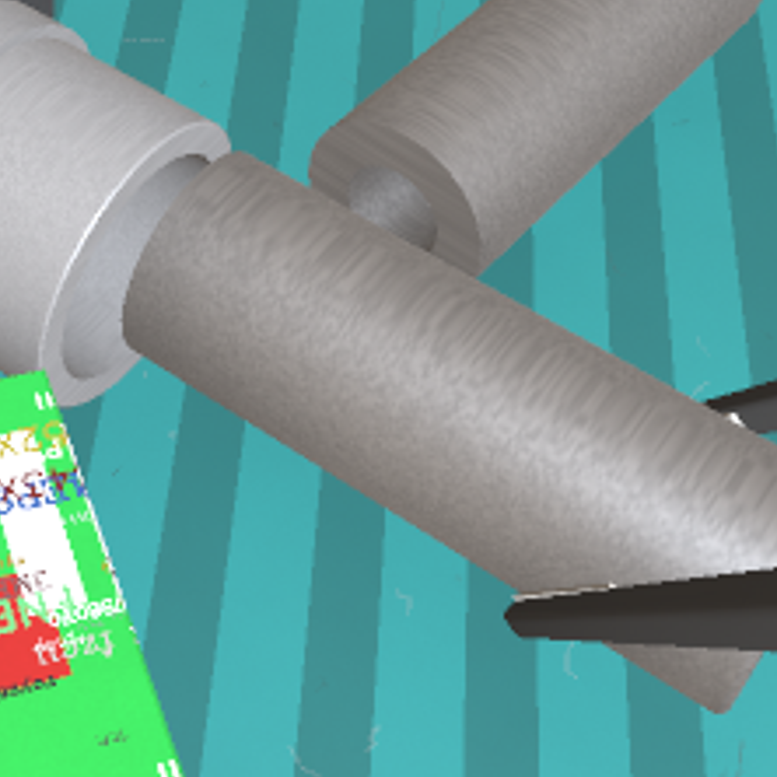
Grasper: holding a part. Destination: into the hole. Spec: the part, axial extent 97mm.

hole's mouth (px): x=141, y=267
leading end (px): x=191, y=252
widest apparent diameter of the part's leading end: 227 px
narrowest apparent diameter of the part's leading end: 82 px
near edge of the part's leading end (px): x=154, y=229
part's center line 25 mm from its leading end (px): x=328, y=333
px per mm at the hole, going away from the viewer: 2.5
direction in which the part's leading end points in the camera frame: [-0.78, -0.46, 0.41]
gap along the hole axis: 0.5 mm
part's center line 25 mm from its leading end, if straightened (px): x=329, y=333
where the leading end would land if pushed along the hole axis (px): x=188, y=250
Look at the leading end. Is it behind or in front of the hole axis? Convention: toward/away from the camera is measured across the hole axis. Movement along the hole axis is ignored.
behind
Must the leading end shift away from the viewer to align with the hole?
no
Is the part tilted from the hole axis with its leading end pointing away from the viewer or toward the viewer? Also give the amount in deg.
1° away
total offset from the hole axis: 14.7 mm
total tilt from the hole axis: 1°
